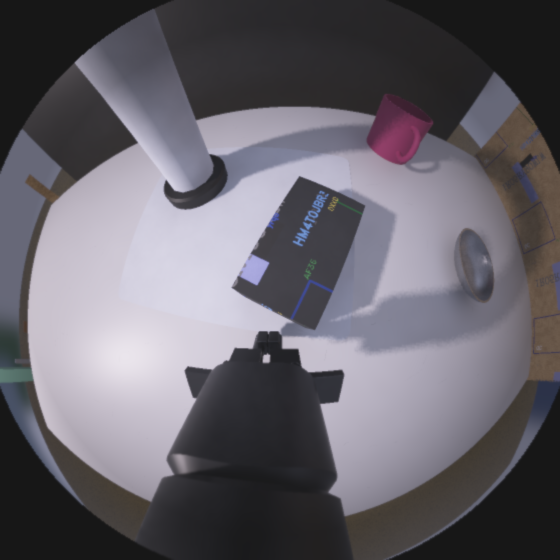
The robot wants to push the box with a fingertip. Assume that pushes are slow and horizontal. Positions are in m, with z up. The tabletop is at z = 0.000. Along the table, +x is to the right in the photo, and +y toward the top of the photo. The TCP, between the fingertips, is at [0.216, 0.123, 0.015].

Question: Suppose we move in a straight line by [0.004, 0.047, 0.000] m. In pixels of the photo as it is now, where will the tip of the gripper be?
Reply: [273, 285]

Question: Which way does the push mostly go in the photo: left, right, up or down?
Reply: up

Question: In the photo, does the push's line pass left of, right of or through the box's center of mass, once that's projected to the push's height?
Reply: Left of it

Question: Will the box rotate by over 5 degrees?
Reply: Yes
